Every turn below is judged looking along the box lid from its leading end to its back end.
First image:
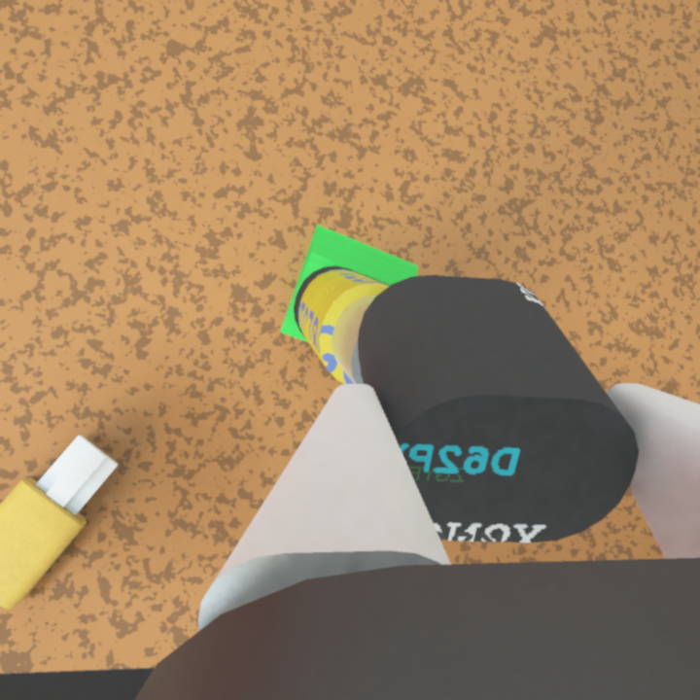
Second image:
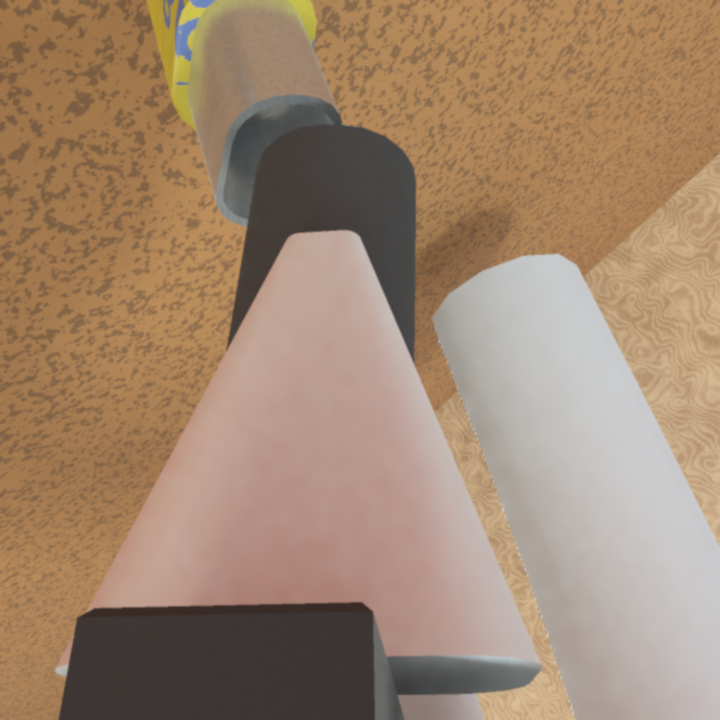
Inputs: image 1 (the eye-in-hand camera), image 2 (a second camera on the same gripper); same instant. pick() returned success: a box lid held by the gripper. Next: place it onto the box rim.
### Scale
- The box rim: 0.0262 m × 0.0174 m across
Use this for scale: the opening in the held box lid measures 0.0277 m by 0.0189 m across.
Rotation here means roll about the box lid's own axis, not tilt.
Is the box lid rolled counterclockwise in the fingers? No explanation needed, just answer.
yes
